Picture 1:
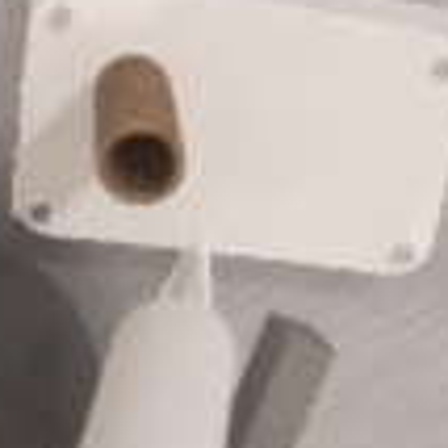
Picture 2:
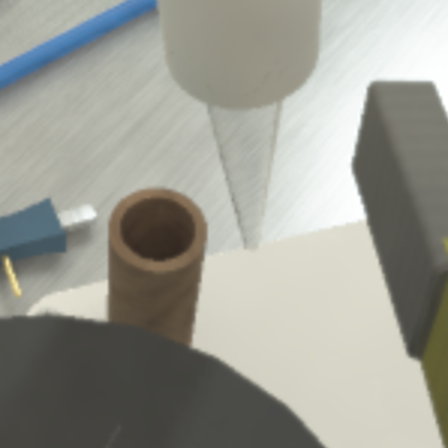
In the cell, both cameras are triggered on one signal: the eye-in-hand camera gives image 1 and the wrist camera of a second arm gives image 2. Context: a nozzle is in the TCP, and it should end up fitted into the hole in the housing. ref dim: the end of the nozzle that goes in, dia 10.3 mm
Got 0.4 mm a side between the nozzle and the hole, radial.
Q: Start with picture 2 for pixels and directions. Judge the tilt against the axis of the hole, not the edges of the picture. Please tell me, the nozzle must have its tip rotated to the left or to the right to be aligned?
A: To the left.
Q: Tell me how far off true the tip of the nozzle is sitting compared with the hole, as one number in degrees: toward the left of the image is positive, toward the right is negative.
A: -7°
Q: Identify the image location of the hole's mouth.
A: [157, 228]
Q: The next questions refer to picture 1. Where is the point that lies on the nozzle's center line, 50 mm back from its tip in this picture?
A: [169, 374]
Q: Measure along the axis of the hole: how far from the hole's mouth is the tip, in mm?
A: 4.8 mm
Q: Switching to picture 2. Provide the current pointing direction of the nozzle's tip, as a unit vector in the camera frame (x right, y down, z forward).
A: [0.16, 0.56, 0.82]
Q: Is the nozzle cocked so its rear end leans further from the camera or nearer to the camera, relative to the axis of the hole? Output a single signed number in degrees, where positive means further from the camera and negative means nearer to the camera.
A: -5
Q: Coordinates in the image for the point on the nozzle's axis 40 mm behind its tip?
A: [242, 70]
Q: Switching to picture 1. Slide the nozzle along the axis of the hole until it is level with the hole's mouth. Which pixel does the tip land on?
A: [199, 221]
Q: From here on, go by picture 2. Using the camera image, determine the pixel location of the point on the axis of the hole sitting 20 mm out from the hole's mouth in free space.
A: [164, 145]
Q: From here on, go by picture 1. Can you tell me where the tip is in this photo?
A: [201, 232]
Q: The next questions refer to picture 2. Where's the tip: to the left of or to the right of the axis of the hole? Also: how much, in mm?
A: right, 13.5 mm
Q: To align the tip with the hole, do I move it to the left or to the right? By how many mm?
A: left, 13.5 mm
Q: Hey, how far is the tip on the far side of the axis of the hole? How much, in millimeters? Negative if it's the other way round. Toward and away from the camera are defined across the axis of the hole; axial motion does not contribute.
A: -3.5
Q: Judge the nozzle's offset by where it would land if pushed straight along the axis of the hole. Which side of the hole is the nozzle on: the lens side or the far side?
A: the lens side
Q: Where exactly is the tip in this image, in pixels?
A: [251, 244]
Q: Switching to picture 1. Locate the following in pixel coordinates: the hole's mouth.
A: [141, 163]
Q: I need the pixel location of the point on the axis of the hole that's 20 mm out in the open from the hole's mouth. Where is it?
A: [145, 206]
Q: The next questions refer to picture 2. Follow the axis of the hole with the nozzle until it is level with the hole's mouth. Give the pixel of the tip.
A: [247, 262]
